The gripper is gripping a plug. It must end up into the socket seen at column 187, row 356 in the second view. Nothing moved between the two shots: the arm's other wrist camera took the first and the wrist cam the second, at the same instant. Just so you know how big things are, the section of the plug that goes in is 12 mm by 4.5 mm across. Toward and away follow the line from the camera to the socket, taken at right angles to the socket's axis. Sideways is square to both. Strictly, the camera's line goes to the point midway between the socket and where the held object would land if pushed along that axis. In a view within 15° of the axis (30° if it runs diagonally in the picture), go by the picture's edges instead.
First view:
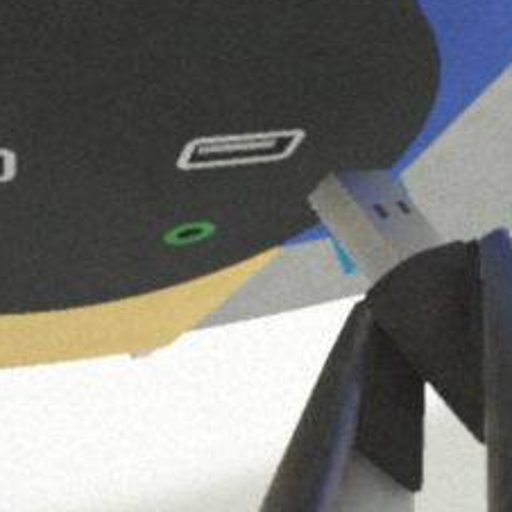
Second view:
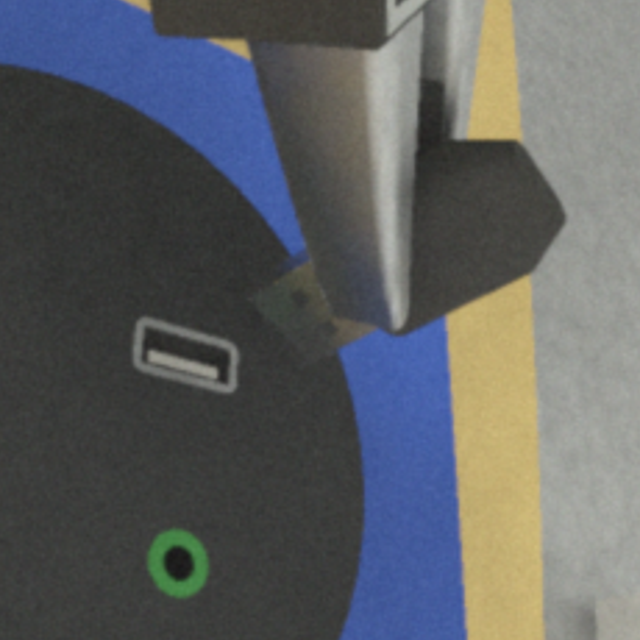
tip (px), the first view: (348, 182)
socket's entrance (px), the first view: (241, 149)
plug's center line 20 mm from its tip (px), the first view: (463, 325)
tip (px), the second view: (283, 321)
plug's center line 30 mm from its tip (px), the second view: (491, 207)
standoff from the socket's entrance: 8 mm
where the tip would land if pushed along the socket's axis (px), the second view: (249, 342)
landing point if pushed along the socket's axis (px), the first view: (324, 124)
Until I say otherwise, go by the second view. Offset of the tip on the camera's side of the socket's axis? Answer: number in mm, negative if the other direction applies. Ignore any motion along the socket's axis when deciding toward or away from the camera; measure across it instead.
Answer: -10
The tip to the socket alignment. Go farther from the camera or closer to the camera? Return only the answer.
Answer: closer
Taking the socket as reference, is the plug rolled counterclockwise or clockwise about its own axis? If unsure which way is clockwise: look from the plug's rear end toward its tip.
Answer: clockwise
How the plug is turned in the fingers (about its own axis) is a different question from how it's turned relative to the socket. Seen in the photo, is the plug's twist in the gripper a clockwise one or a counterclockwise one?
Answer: It's a counterclockwise twist.
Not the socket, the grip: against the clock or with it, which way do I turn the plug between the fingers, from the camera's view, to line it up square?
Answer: with
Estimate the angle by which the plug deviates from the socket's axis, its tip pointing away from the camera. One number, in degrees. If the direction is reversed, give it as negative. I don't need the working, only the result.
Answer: -14
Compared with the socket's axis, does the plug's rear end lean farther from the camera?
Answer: yes
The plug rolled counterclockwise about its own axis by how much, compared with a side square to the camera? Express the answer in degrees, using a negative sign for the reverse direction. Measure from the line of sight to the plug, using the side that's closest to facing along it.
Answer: 25
